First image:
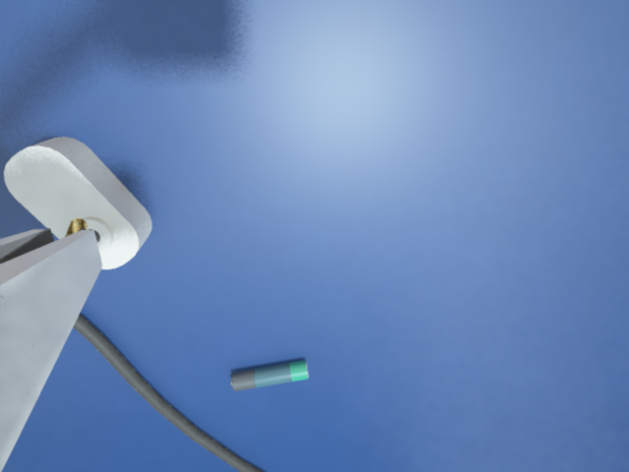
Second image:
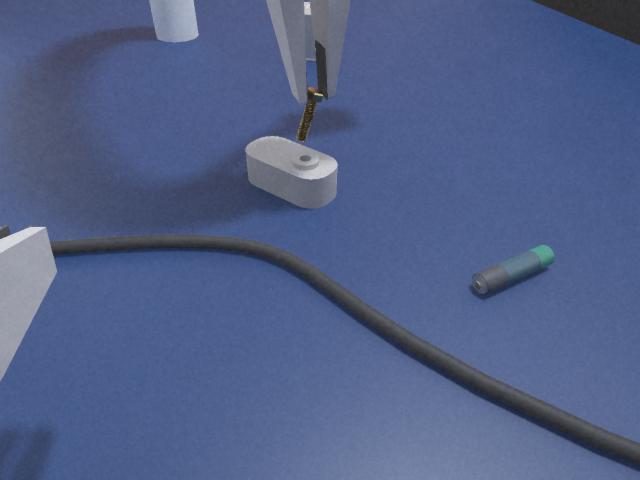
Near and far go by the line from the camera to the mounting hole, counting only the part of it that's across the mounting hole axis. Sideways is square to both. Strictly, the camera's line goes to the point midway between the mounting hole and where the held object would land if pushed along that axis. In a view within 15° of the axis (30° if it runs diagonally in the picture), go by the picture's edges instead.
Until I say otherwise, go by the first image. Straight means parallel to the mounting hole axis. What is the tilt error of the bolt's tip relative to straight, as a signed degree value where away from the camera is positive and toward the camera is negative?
+14°
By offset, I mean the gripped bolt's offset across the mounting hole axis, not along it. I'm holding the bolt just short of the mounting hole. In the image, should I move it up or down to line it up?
down
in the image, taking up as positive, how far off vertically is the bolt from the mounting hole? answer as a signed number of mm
+6.6 mm
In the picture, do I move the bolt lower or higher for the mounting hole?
Move it lower in the picture.
